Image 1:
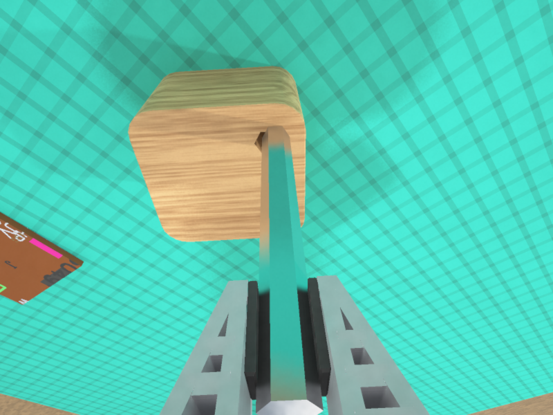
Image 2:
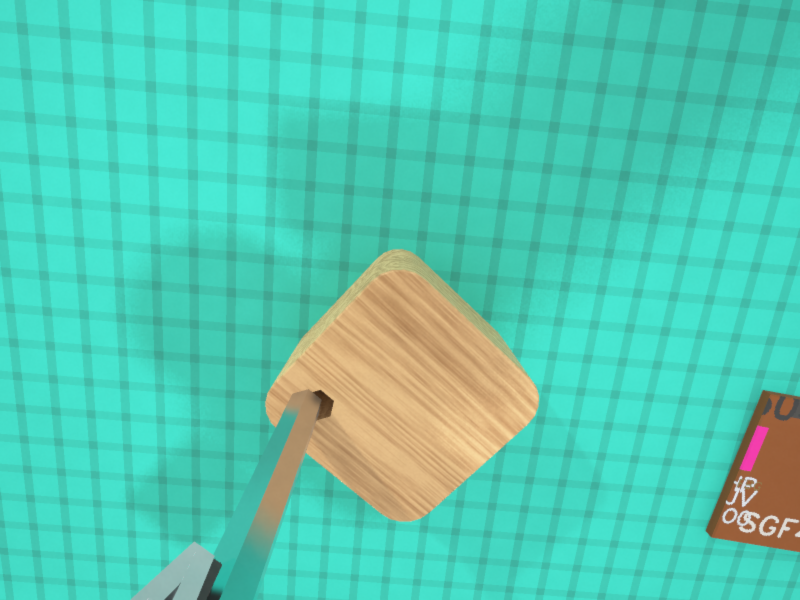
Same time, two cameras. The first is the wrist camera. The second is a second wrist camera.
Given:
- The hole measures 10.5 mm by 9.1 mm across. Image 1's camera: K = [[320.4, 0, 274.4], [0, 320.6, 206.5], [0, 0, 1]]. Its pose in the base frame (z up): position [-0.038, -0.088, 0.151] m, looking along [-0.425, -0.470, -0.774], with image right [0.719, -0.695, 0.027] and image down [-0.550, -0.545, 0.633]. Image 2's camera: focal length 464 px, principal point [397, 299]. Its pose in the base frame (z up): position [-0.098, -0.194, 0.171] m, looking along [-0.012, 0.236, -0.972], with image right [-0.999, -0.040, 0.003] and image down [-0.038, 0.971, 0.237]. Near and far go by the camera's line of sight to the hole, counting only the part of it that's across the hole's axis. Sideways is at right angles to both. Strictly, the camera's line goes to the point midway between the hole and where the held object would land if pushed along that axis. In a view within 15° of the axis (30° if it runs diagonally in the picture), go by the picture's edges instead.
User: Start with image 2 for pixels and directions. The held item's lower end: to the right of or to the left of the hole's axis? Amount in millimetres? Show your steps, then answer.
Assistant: Leading end at [305, 404], hole at [317, 405]
Gap along the axis ≈ 0.2 mm
Pushed straight in, it lands at [305, 404]
Its miss has a component of 11.5 px to the left
Scale that way ≈ 3.36 px/mm
Offset = 11.5 / 3.36 = 3.4 mm
So: 3.4 mm left
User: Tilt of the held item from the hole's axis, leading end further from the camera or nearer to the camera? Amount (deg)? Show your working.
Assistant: Leading end at [305, 404]
50 mm back along its center line: [256, 524]
If it were straight, that would be at [256, 522]
The difference has a component of 1.5 px further from the camera
At about 4.41 px/mm, that's 1.5 / 4.41 = 0.3 mm
Its rear end leans asin(0.3 / 50) = 0° that way
So: 0 deg
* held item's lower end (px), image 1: [275, 137]
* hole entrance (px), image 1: [268, 142]
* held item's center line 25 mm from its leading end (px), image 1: [277, 175]
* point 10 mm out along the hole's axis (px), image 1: [268, 156]
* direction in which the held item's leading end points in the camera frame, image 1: [-0.02, -0.63, 0.78]
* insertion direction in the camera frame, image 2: [0.00, -0.24, 0.97]
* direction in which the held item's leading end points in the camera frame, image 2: [0.00, -0.24, 0.97]
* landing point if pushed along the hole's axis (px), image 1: [275, 137]
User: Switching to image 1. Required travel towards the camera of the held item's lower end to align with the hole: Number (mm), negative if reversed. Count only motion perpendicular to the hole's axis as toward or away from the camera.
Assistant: -2.1
